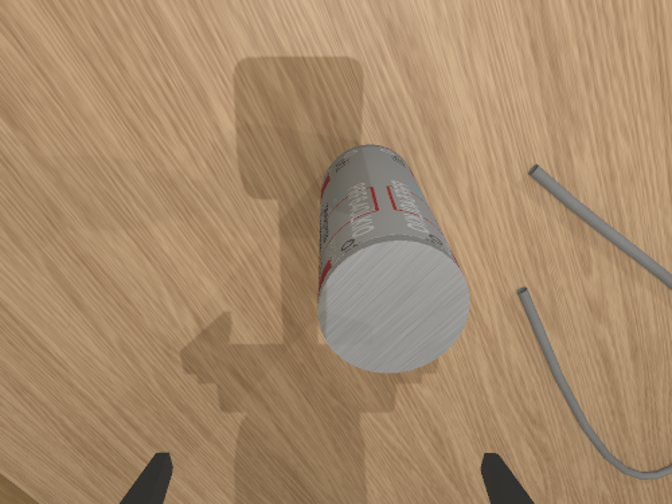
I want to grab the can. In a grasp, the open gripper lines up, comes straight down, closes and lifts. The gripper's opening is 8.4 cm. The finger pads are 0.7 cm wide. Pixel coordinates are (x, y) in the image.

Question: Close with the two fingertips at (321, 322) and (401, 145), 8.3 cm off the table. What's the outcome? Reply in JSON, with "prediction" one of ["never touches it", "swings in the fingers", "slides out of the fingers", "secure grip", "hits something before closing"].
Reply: {"prediction": "secure grip"}
